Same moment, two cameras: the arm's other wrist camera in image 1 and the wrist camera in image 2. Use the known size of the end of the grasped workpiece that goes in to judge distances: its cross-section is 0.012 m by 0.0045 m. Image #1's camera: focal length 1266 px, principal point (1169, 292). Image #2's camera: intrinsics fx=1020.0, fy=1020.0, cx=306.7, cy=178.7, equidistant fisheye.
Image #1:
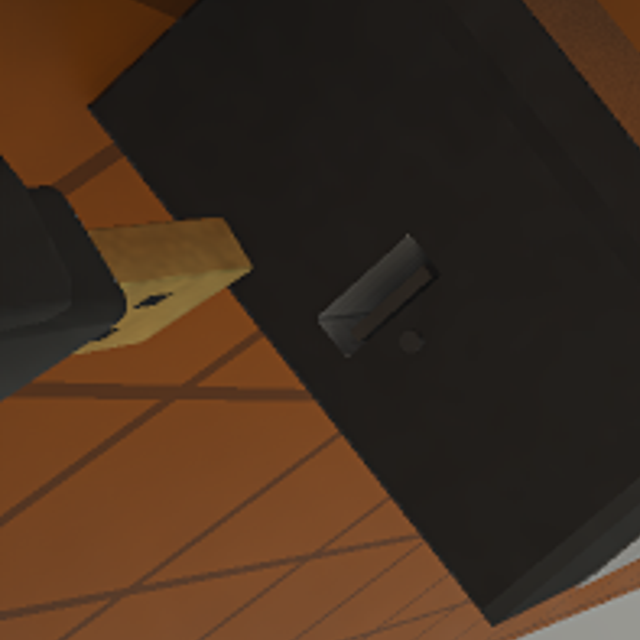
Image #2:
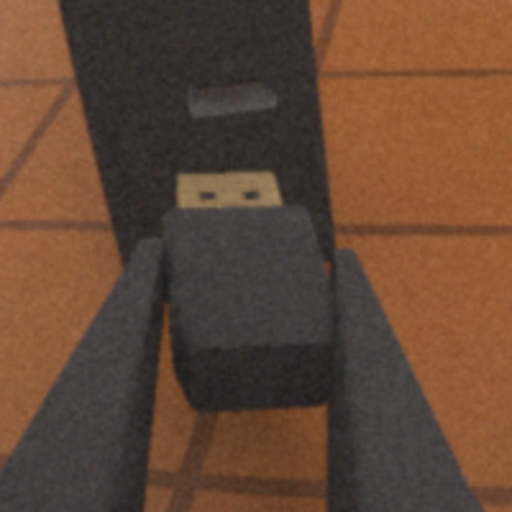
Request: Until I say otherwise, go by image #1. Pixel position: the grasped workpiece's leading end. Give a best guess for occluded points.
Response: (182, 279)
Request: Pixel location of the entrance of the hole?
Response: (378, 297)
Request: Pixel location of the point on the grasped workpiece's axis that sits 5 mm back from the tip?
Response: (118, 289)
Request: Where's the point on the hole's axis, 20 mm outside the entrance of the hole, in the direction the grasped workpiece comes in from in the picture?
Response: (183, 312)
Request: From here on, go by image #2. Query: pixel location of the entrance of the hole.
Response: (232, 97)
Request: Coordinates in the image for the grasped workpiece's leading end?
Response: (225, 188)
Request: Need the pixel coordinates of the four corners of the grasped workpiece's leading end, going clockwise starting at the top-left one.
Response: (177, 173), (273, 171), (271, 202), (177, 204)
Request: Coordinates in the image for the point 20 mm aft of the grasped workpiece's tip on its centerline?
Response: (242, 280)
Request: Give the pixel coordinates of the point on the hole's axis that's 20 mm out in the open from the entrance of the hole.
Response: (235, 173)
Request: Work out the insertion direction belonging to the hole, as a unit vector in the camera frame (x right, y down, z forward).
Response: [-0.08, -0.54, 0.84]
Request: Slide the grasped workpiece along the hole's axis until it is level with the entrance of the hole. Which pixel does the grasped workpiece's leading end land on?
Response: (223, 110)
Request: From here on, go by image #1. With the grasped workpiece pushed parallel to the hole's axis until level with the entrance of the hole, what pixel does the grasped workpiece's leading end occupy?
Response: (377, 269)
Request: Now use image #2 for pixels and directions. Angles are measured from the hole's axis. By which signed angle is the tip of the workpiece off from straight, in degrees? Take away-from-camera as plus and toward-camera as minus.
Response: +3°
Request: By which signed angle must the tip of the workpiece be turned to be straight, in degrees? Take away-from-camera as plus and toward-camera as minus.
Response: -3°
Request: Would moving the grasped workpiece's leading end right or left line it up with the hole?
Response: right
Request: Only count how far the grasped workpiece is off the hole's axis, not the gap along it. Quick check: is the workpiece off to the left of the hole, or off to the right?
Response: It's off to the left.
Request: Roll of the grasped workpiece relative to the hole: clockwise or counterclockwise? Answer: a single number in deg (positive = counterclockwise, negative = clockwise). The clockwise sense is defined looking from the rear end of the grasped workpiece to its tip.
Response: -10
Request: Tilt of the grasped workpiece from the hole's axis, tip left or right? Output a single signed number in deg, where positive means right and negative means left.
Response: -5
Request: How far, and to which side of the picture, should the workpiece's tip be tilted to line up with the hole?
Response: 5° to the right
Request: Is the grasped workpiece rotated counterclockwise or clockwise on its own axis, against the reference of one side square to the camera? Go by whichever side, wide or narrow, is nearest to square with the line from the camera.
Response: clockwise
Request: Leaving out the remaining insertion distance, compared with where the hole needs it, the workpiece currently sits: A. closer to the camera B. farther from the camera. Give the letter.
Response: B
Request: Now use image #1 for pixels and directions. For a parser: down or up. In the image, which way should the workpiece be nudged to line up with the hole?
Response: down
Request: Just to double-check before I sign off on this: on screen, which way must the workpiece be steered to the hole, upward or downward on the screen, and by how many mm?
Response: Downward, 2.5 mm
